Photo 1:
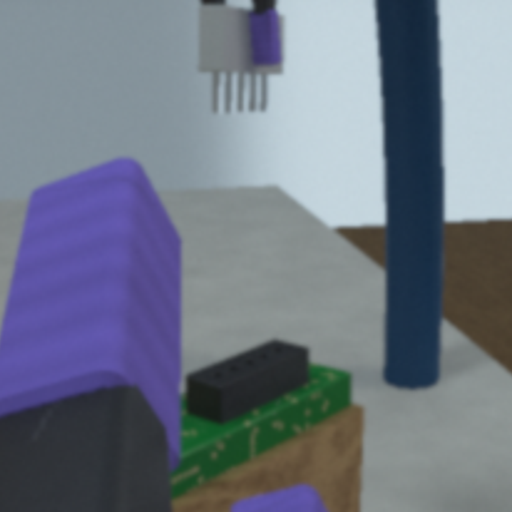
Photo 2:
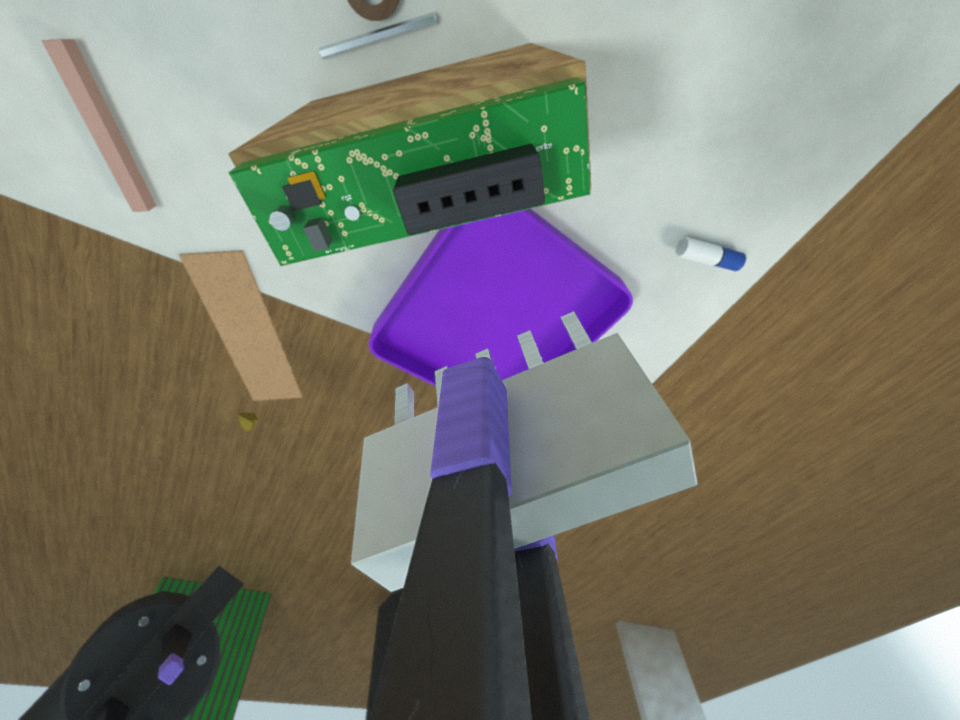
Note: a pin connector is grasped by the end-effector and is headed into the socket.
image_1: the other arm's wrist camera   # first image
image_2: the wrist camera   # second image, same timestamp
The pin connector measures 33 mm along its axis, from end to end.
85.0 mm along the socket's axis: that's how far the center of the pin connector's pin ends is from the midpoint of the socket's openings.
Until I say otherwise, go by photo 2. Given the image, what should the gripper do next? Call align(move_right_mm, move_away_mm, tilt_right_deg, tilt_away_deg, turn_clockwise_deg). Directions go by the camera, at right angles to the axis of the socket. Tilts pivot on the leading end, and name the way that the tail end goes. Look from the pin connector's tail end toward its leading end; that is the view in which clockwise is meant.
align(1.0, -0.1, -4, 0, 11)
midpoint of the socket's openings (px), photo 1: (249, 360)
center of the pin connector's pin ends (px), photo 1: (242, 112)
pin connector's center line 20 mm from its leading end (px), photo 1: (243, 50)
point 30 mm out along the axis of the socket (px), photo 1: (248, 276)
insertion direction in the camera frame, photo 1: [0.04, 0.97, 0.24]
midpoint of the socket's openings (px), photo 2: (470, 196)
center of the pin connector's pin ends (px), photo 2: (484, 355)
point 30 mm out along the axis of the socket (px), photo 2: (474, 232)
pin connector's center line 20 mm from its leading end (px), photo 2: (503, 441)
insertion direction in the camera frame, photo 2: [-0.06, -0.63, 0.78]
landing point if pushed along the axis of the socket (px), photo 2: (467, 197)
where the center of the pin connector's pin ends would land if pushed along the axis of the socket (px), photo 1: (247, 361)
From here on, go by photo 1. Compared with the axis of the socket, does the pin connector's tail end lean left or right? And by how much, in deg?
2.9 degrees right
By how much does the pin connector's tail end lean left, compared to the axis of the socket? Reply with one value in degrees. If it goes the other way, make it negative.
-2.9
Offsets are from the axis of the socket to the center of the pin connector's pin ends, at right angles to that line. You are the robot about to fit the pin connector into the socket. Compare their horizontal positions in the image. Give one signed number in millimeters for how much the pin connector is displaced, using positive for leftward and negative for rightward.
+0.7 mm
